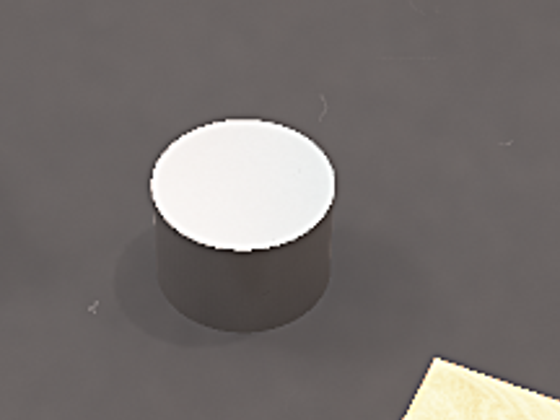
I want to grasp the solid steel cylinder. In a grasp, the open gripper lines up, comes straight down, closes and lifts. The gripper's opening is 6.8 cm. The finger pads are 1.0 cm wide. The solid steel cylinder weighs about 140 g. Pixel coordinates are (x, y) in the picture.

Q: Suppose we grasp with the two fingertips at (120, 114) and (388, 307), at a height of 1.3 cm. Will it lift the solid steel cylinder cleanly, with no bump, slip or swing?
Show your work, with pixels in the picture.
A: Way in: clear.
The fingers overlap it by 0.8 cm from their tips.
Width at the pads: 3.1 cm
Once gripped, the pads press on it head-on.
Weight: about 140 g
Center of mass: (243, 225), 0.2 cm horizontally from the middle of where it's gripped
The pads can hold that.
Answer: Yes.
